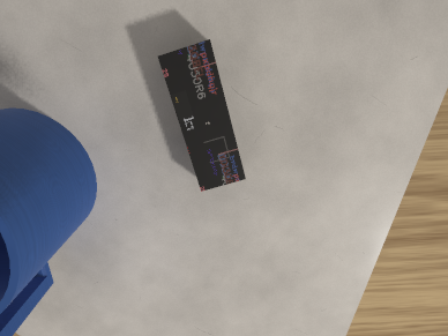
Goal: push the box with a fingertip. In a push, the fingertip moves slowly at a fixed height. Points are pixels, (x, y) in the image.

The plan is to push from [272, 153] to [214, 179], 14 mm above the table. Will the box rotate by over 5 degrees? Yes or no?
Yes

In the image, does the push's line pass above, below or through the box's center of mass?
Below it

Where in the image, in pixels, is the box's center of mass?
[205, 120]
